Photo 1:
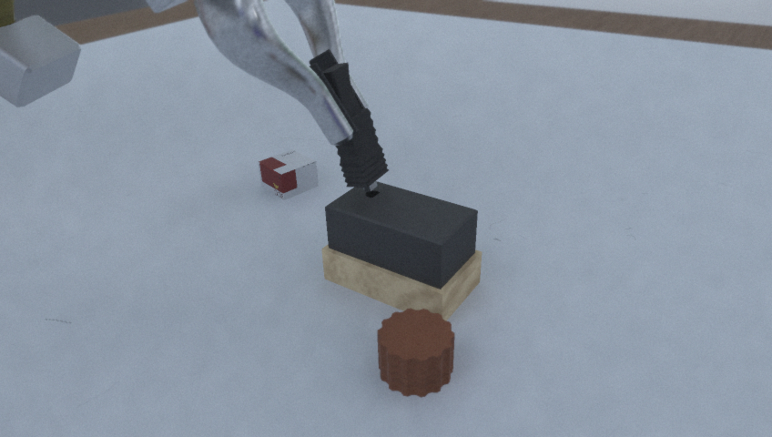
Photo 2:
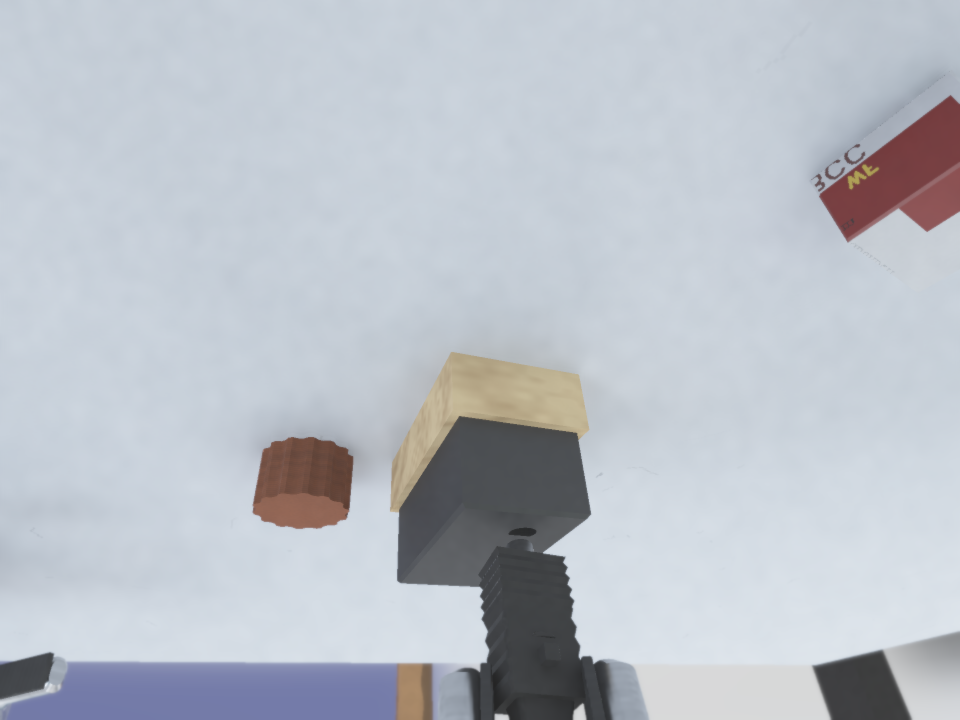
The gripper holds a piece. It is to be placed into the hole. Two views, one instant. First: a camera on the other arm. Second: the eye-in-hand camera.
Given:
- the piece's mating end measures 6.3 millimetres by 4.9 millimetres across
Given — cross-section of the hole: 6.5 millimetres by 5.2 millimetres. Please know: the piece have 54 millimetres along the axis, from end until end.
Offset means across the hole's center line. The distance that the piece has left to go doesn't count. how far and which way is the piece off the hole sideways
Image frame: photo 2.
1 mm left
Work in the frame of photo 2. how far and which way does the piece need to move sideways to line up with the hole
1 mm right
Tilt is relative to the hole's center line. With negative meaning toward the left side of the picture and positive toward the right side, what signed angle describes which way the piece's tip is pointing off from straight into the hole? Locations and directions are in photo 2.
-2°
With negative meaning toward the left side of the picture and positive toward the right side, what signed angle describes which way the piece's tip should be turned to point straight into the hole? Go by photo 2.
+2°
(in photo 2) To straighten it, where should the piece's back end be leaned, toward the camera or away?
It should be leaned away from the camera.
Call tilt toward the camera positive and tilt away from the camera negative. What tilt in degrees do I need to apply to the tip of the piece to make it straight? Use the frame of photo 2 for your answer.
+14°
